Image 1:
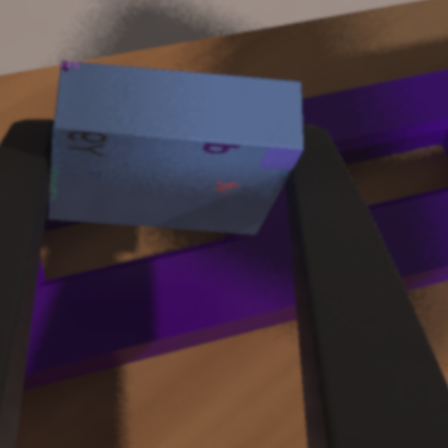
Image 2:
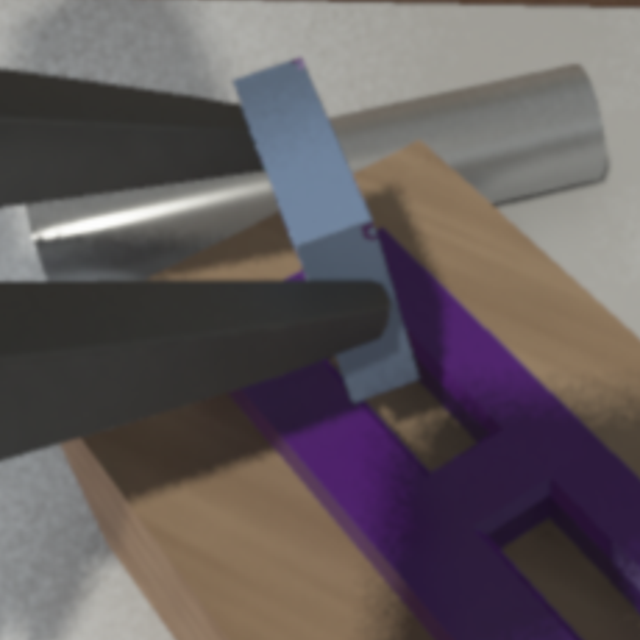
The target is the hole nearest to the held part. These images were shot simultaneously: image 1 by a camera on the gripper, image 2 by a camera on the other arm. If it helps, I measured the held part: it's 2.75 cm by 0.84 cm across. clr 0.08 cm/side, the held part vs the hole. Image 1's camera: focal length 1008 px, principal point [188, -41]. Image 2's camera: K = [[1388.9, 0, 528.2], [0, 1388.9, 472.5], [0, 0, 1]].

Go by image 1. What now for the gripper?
Tilt the held part's top 2° to the left and 6° further from the camera, pivoting on its lower end. Twist it 17° anticlockwise, as seen from its top. Move the held part 2.3 mm to the left and 4.4 mm further from the camera. Then guide it straight in.
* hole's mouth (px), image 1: [134, 223]
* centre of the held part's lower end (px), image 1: [154, 196]
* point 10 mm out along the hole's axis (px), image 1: [138, 192]
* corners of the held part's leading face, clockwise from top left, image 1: [55, 159], [255, 175], [255, 234], [48, 219]
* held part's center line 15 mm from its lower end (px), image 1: [167, 152]
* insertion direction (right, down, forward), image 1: [-0.10, 0.65, 0.76]
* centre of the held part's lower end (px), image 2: [353, 310]
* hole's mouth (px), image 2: [397, 380]
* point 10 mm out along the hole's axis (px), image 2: [390, 331]
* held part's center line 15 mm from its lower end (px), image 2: [326, 229]
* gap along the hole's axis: 17.8 mm
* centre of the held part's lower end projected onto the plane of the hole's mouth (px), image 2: [369, 400]
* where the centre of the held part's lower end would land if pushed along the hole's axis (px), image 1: [145, 253]
